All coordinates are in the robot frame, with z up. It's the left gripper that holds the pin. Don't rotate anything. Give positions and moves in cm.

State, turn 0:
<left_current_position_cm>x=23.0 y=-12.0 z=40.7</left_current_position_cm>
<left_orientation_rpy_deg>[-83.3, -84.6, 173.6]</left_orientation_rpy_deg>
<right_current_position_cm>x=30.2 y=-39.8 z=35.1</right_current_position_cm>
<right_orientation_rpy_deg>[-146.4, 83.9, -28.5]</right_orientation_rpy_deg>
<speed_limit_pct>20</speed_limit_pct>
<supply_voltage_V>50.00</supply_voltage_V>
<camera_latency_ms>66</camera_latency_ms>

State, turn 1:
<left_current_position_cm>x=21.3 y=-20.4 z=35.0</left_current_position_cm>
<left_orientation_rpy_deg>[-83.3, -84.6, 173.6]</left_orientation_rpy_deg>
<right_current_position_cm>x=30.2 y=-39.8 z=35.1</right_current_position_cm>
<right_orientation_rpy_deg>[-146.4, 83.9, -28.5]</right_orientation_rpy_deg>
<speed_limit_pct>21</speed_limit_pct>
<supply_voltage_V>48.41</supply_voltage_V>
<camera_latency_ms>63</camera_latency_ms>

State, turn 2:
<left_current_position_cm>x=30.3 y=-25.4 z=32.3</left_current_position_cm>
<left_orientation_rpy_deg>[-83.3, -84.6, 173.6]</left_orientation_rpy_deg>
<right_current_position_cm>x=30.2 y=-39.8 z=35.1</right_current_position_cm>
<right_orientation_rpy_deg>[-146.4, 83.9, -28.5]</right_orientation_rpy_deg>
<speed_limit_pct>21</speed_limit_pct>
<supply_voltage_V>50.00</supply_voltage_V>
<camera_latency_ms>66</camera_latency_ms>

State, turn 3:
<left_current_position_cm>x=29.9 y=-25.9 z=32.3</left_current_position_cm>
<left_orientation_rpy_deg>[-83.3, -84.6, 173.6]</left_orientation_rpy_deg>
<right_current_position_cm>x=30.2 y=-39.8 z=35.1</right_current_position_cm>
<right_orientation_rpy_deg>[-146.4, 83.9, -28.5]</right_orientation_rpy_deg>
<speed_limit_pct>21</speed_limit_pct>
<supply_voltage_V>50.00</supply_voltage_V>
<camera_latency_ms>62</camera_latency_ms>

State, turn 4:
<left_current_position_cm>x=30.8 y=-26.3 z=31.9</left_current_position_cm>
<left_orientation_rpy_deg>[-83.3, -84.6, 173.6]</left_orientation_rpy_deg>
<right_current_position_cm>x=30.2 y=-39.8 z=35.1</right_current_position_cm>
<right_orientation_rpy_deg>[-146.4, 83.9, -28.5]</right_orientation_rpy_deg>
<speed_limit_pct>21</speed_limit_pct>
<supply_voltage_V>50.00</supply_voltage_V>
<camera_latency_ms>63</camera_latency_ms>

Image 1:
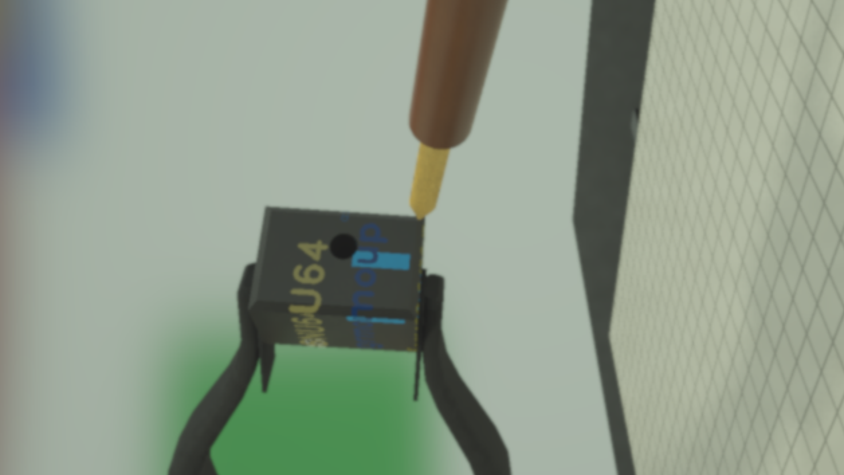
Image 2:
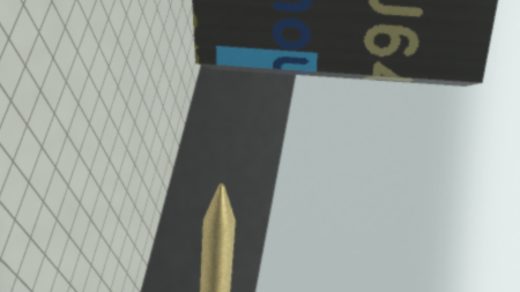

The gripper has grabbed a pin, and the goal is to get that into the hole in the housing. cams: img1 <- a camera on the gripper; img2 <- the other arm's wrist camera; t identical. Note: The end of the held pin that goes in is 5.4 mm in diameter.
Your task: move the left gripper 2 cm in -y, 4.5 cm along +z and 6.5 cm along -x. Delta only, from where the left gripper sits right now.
x=-6.5 y=-2.0 z=4.5
